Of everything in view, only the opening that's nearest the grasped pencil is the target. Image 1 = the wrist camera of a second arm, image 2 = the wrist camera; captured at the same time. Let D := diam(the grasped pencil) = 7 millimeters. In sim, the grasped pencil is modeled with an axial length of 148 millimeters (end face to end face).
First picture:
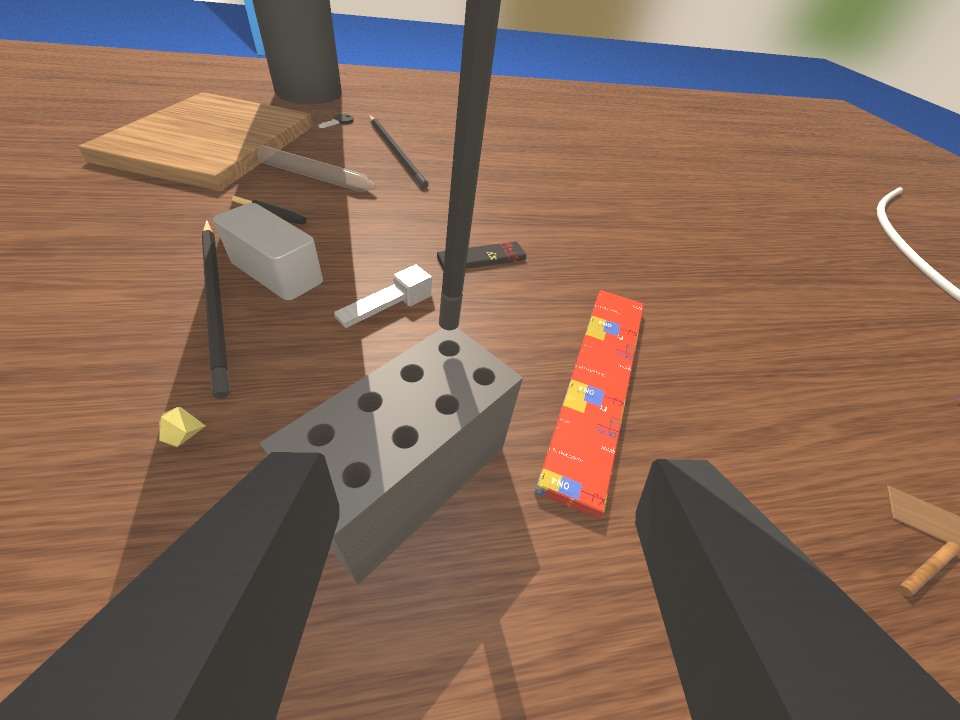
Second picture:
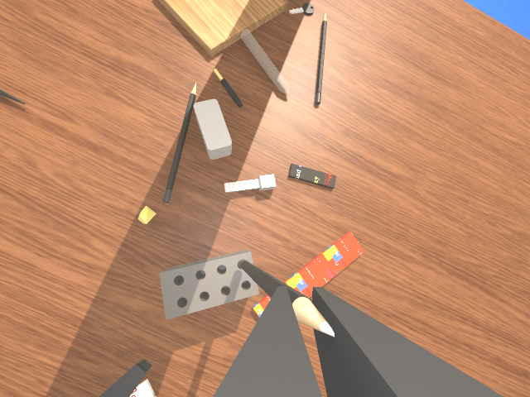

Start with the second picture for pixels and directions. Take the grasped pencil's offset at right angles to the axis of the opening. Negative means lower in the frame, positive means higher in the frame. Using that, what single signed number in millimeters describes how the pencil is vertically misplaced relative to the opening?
+1.9 mm

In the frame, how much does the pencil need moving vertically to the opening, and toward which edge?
1.9 mm, toward the bottom edge

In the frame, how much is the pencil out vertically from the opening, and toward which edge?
1.9 mm, toward the top edge

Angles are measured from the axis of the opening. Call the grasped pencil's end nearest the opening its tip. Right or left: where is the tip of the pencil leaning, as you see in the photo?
left

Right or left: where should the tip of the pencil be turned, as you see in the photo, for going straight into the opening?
right

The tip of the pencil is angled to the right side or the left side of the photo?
It is angled to the left side.
